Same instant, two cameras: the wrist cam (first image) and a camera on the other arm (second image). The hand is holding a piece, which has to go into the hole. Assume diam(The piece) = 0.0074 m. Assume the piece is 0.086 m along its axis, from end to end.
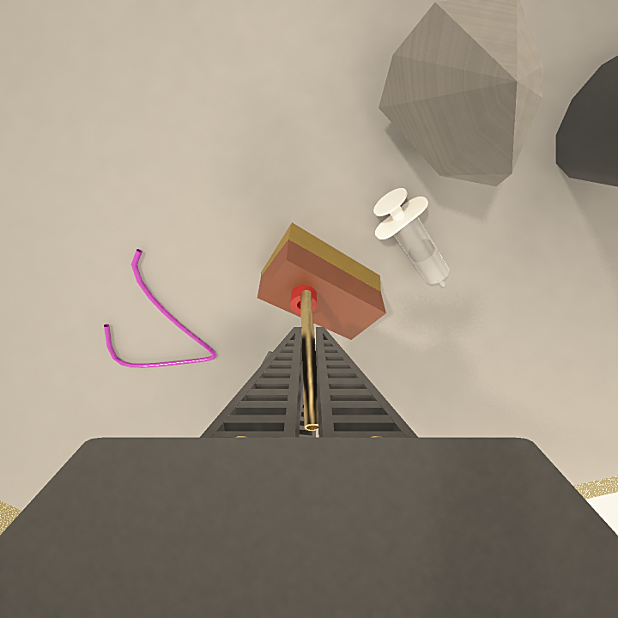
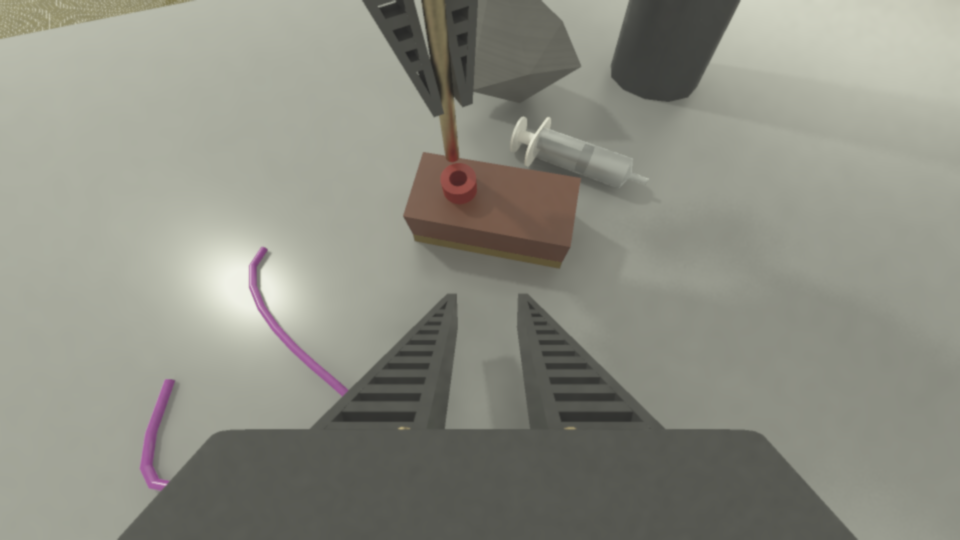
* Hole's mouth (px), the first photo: [303, 305]
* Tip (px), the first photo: [306, 294]
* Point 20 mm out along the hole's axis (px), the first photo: [303, 327]
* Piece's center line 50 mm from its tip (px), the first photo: [309, 359]
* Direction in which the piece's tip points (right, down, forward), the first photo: [-0.04, -0.73, 0.69]
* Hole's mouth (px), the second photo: [458, 178]
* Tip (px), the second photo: [452, 156]
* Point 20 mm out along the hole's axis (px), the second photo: [453, 153]
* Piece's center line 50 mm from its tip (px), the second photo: [442, 73]
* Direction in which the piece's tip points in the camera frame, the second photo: [-0.01, 0.33, 0.95]
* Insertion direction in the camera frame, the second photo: [0.02, 0.31, 0.95]
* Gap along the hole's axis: 2 mm
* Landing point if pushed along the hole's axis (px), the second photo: [452, 158]
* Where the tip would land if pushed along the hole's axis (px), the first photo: [306, 292]
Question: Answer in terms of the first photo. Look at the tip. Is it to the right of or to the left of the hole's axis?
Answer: Right
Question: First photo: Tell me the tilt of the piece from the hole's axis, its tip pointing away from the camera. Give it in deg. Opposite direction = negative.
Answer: 0.2
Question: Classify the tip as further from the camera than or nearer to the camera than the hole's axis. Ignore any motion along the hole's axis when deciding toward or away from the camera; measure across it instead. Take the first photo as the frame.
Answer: Nearer
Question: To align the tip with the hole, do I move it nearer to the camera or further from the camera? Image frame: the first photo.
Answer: Further
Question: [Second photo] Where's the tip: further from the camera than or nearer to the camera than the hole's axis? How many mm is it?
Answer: Further, 12 mm
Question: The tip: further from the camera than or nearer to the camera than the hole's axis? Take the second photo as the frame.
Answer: Further
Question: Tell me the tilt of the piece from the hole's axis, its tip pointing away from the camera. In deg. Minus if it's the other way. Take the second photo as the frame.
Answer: -0.6
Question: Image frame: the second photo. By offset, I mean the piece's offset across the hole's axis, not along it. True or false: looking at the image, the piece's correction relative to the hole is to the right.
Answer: True
